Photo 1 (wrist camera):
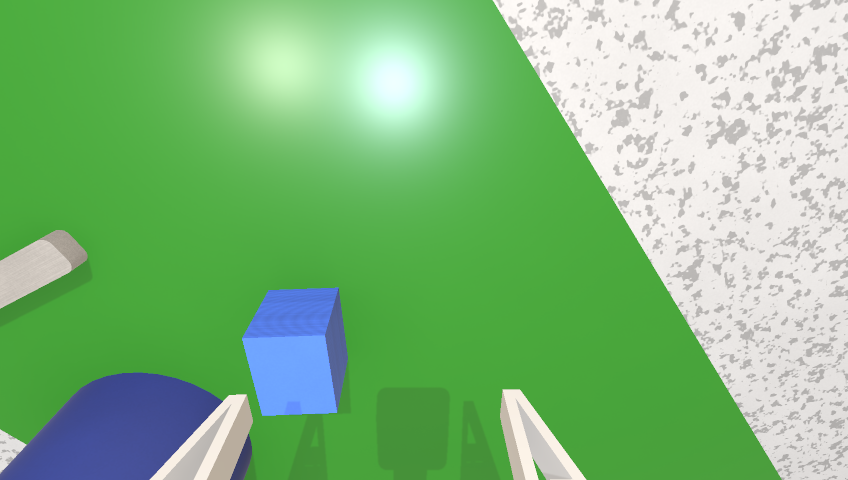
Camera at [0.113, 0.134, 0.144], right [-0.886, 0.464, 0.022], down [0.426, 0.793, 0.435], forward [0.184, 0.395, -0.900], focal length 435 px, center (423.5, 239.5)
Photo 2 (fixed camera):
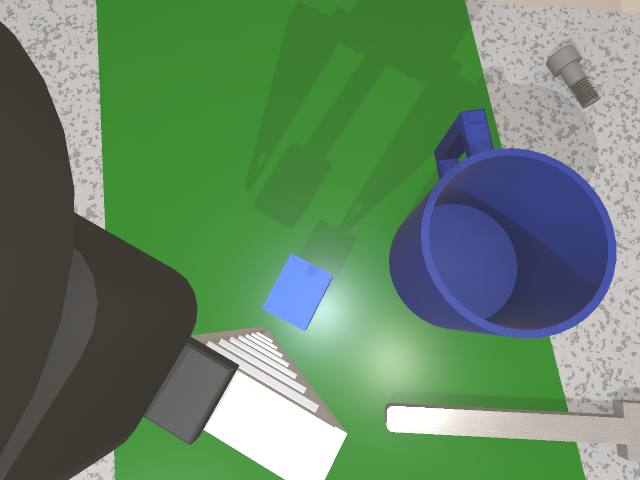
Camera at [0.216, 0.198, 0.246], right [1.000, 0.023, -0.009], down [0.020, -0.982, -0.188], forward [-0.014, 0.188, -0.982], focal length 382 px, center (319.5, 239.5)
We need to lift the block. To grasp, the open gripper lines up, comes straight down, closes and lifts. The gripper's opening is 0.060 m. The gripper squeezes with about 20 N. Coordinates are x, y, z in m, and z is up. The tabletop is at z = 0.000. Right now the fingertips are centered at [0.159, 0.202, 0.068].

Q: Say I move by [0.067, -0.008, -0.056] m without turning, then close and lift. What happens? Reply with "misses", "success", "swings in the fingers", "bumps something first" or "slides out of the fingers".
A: bumps something first

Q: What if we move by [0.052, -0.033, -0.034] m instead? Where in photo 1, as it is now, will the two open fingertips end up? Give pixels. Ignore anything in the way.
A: [79, 310] and [280, 307]

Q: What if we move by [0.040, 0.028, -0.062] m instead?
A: [265, 367] and [412, 364]

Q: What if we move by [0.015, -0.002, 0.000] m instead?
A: [193, 424] and [440, 419]

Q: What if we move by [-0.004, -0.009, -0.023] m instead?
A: [267, 318] and [485, 314]

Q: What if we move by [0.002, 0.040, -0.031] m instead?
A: [350, 413] and [526, 410]
